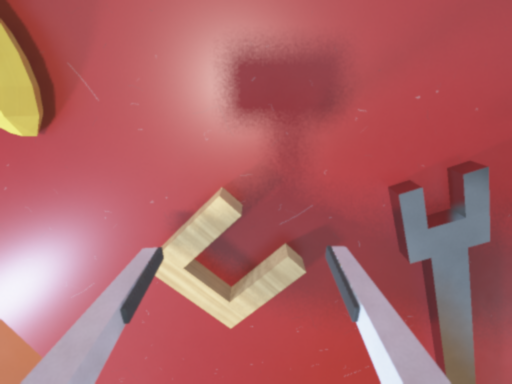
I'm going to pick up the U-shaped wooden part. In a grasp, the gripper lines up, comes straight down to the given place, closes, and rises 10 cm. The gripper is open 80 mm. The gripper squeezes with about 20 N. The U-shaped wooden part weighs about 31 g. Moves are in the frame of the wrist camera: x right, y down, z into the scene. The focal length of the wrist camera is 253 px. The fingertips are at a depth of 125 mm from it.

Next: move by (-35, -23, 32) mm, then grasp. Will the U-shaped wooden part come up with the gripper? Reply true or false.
false
